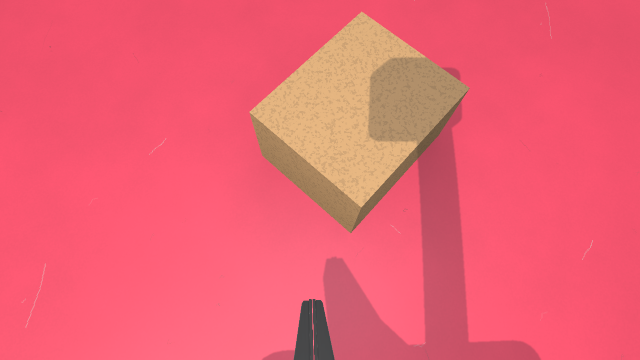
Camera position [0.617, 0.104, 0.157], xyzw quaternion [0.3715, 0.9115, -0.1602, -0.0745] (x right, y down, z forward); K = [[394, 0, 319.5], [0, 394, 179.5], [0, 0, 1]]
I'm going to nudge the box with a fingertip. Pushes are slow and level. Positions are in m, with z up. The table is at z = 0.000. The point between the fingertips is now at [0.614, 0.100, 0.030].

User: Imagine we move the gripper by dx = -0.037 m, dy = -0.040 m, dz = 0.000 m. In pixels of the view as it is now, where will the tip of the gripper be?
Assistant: [308, 147]

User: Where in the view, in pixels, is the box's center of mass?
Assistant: [356, 125]

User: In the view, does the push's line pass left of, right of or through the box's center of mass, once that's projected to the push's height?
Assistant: Left of it

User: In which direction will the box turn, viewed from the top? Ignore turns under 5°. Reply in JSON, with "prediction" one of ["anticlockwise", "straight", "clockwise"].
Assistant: {"prediction": "clockwise"}

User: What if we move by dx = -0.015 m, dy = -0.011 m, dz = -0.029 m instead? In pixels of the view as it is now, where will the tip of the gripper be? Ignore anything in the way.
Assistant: [319, 260]
